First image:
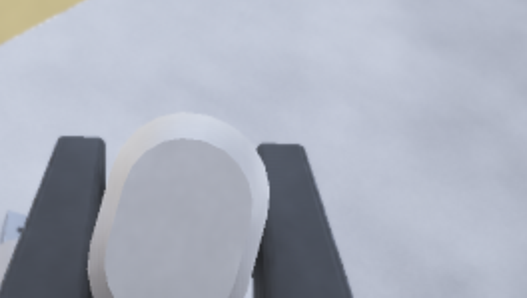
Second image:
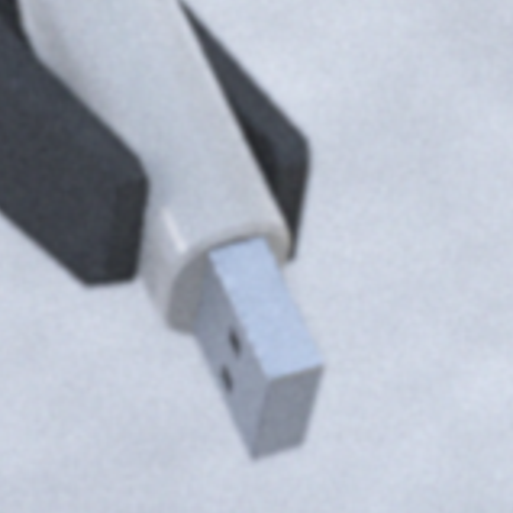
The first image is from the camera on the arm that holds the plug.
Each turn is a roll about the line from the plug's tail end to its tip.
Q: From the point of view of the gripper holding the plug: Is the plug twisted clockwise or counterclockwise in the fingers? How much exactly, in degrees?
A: clockwise, 14°
